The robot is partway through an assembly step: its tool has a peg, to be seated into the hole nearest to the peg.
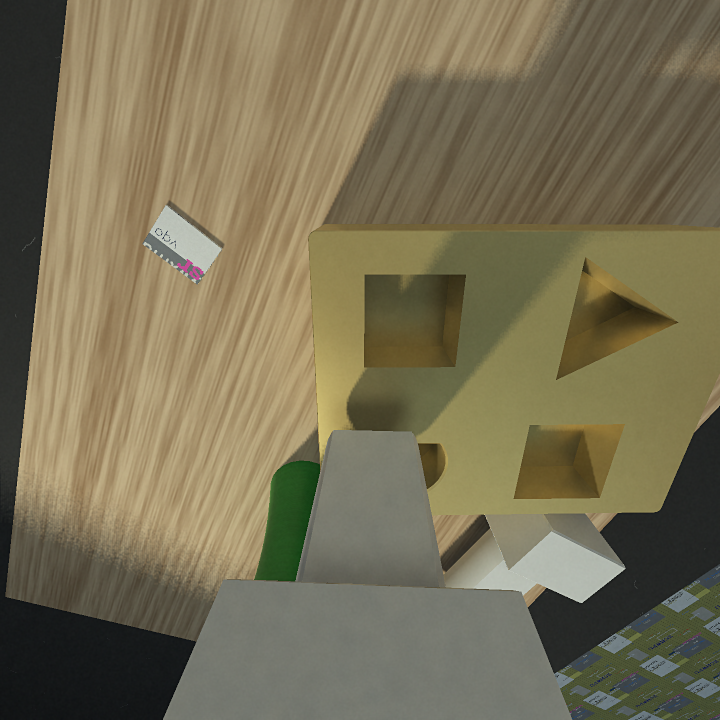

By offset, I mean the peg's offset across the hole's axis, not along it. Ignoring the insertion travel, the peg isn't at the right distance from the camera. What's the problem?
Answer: It's too close to the camera.
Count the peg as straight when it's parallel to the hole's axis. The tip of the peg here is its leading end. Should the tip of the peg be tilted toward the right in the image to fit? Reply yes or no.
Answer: no
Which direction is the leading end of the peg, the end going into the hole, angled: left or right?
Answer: right
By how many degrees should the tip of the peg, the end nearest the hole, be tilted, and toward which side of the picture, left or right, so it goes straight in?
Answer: 3.0° to the left
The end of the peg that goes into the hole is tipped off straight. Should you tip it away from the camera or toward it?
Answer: toward
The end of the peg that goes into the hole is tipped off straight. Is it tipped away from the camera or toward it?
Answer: away
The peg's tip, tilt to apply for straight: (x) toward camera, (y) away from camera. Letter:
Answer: x
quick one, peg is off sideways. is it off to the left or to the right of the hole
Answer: to the left
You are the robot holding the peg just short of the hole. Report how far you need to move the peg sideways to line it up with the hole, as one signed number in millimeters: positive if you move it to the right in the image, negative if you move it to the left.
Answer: +14 mm
